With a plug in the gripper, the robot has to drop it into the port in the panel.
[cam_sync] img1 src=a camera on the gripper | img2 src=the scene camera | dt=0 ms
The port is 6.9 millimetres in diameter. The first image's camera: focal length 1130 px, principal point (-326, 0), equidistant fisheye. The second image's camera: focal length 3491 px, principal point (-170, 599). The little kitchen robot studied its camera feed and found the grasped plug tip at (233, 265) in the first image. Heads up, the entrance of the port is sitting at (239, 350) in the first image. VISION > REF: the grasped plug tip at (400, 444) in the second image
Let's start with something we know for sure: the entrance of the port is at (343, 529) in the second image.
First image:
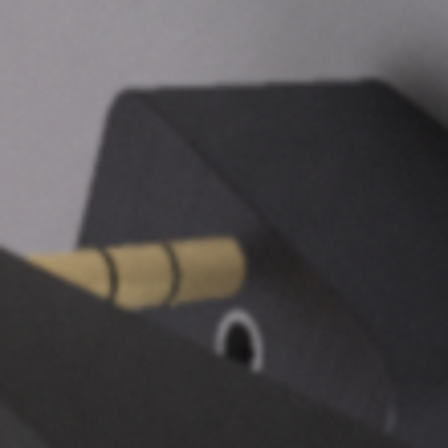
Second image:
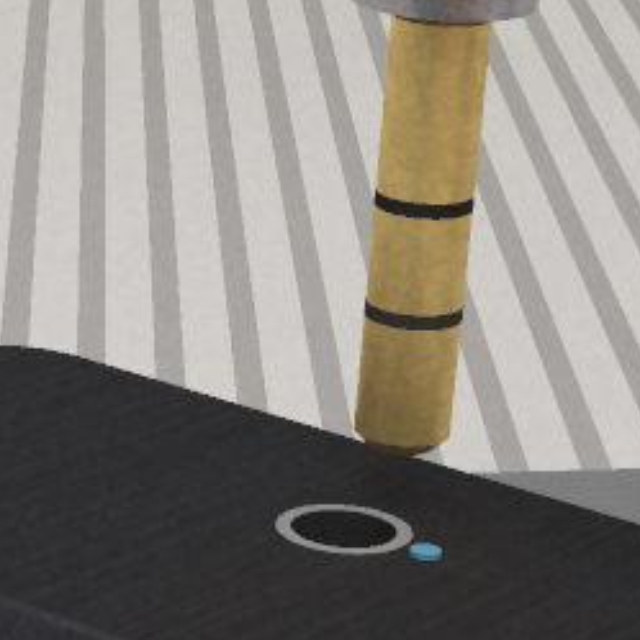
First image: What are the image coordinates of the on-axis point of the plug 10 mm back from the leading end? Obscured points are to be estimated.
(156, 274)

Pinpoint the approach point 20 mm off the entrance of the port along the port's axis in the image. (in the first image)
(84, 372)

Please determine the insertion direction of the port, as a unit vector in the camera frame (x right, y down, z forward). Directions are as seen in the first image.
[0.99, 0.00, 0.11]

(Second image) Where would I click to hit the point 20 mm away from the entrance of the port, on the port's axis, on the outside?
(370, 231)

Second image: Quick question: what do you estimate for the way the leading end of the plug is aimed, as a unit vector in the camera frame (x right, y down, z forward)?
[-0.03, 0.92, 0.38]

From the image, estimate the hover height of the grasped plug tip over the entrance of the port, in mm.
2.7 mm

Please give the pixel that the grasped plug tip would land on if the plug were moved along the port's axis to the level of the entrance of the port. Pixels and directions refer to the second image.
(396, 481)

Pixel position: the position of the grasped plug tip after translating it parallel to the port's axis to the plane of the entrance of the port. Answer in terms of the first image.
(253, 263)

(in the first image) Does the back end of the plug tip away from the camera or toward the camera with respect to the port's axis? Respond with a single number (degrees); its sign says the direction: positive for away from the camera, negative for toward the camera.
0.0

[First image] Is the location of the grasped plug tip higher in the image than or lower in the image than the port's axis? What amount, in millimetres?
Higher, 9.4 mm

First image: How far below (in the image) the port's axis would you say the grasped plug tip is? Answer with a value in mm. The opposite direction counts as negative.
-9.4

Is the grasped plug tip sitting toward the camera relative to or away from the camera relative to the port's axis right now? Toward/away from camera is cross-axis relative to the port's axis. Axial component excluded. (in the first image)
Toward
